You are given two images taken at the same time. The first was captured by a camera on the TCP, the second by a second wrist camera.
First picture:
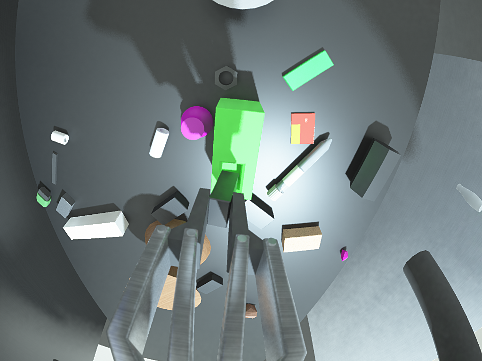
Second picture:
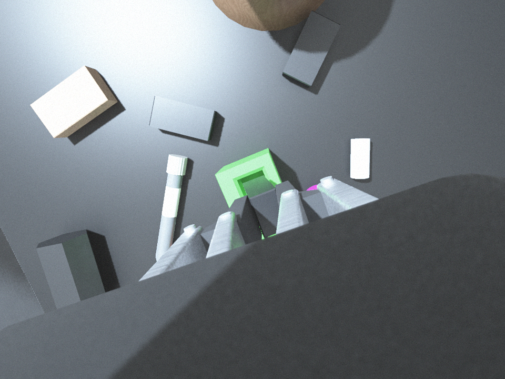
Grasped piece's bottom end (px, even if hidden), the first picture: (228, 183)
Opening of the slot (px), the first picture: (231, 177)
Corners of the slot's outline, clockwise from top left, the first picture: (221, 163), (242, 165), (239, 191), (219, 189)
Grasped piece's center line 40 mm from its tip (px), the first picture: (218, 210)
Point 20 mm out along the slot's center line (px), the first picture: (230, 190)
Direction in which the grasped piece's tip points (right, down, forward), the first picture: [0.12, -0.44, 0.89]
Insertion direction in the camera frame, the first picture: [-0.01, -0.51, 0.86]
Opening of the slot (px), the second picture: (257, 193)
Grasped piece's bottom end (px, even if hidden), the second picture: (258, 195)
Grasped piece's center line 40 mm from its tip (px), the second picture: (268, 211)
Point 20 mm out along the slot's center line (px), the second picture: (256, 200)
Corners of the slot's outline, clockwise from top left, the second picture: (236, 180), (262, 170), (277, 206), (252, 216)
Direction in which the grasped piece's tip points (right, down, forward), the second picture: [-0.10, -0.18, 0.98]
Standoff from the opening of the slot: 9 mm
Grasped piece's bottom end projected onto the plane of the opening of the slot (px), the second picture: (259, 192)
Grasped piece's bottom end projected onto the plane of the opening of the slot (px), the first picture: (229, 177)
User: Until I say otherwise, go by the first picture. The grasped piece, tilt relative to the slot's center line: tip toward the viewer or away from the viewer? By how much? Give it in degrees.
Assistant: Away, 4°
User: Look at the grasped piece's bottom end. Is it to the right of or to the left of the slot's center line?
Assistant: Left
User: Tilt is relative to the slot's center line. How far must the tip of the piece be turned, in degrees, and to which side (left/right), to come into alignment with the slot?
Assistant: 7 degrees, left
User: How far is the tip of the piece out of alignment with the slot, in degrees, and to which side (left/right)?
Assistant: 7 degrees, right
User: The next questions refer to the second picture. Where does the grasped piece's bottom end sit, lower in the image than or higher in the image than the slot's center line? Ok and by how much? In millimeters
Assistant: Higher, 1 mm
